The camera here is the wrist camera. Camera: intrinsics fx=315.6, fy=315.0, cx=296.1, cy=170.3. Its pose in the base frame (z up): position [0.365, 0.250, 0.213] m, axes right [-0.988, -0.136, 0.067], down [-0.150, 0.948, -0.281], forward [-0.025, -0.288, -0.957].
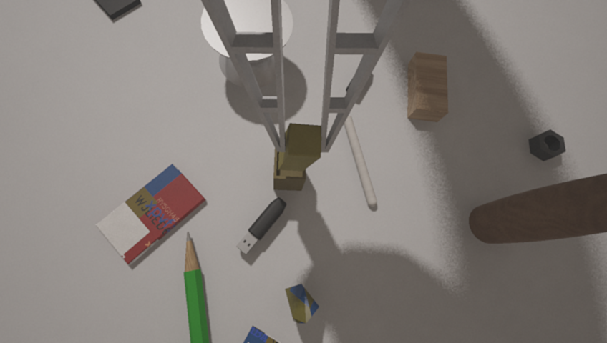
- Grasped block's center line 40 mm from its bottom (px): [303, 143]
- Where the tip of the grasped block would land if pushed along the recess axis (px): [290, 164]
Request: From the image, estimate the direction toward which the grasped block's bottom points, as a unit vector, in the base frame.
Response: [0.11, -0.14, -0.99]
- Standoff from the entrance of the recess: 1.2 cm
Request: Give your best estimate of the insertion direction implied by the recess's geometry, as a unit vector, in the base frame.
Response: [0.00, 0.00, -1.00]
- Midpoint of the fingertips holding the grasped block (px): [302, 148]
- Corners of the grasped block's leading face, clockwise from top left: [280, 146], [302, 148], [301, 170], [279, 168]
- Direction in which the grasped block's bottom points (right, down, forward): [-0.15, 0.13, 0.98]
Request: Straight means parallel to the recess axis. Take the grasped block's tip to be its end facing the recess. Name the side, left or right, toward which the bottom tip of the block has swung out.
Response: left
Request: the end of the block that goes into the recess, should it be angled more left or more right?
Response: right
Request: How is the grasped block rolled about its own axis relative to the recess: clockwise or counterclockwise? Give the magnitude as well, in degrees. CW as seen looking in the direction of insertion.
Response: 0 degrees
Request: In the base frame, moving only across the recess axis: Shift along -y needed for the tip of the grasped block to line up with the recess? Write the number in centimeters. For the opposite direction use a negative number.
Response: +0.1
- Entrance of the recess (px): [290, 163]
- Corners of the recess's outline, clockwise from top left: [277, 150], [303, 151], [303, 176], [276, 175]
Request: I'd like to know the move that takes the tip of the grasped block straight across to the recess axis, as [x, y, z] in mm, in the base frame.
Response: [0.1, -0.8, 0.0]
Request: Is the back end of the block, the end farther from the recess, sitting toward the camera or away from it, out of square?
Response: Toward the camera
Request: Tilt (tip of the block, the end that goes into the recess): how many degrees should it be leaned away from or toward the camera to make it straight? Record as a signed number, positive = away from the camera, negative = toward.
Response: -8°
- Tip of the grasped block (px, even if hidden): [291, 158]
